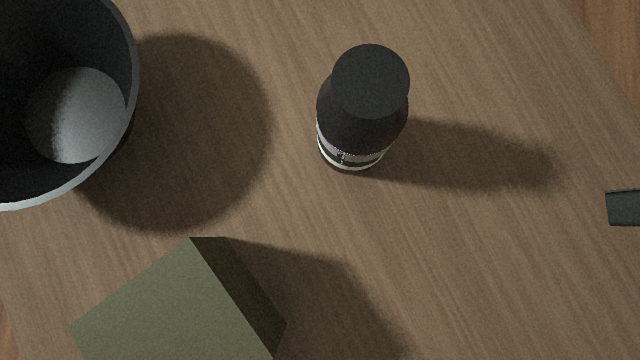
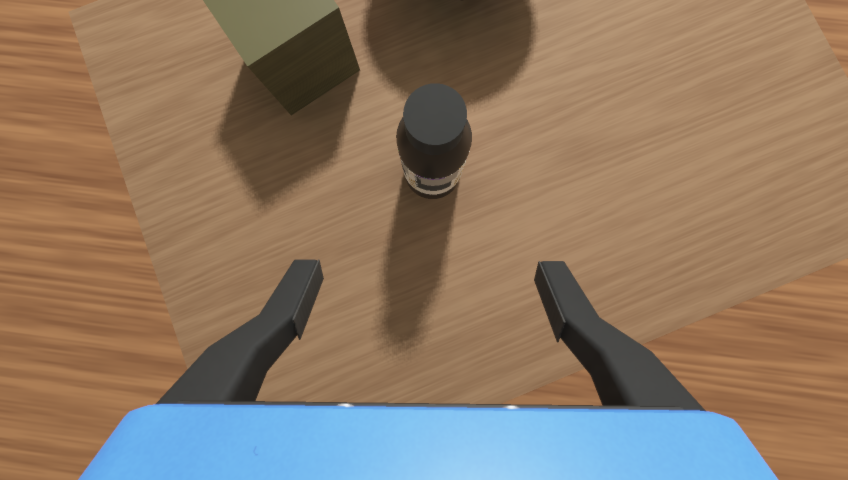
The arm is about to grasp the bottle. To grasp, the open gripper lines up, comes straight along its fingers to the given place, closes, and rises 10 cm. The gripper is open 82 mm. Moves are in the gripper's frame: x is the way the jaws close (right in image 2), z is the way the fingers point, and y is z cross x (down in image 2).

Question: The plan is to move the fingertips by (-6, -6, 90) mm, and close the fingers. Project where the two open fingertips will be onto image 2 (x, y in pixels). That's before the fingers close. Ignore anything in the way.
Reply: (349, 163) and (488, 163)

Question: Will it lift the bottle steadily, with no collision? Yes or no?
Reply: Yes
